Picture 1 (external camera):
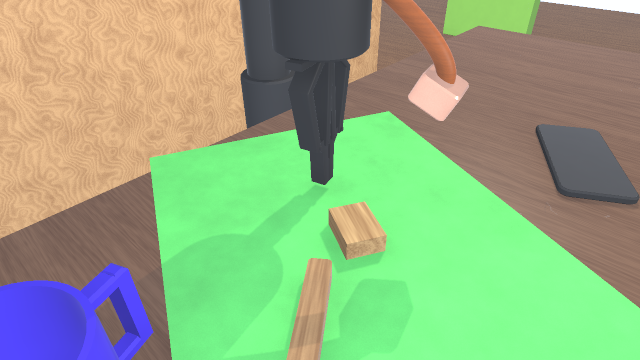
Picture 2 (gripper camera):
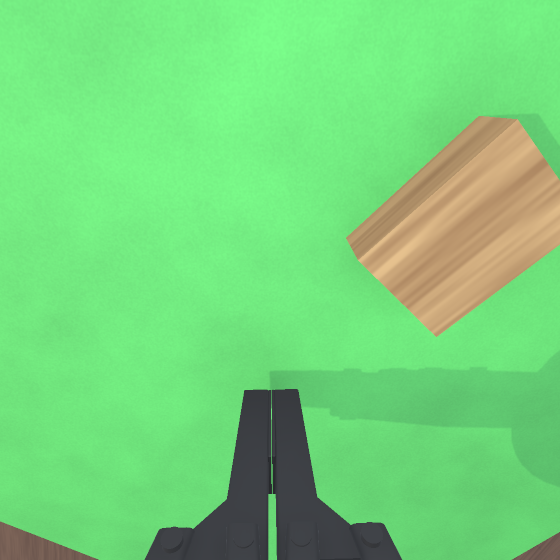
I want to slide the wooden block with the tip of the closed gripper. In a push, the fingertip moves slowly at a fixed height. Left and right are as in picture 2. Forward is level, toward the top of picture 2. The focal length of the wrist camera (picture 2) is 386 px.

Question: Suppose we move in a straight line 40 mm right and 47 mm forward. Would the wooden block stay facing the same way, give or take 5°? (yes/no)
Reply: yes

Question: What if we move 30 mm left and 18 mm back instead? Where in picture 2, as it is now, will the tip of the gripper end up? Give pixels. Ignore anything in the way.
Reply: (188, 447)
